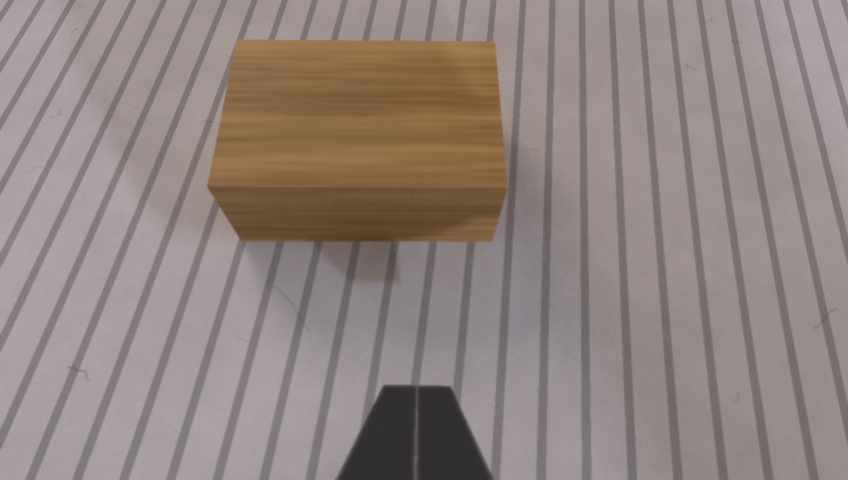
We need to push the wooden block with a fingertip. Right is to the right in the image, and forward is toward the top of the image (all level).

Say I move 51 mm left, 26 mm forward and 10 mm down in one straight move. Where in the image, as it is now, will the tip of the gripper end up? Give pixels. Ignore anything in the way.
(198, 295)

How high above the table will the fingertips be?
13 mm

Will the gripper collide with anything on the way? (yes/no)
no

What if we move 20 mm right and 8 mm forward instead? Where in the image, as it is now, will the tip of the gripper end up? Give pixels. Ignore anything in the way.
(516, 362)

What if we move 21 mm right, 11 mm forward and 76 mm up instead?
(676, 93)
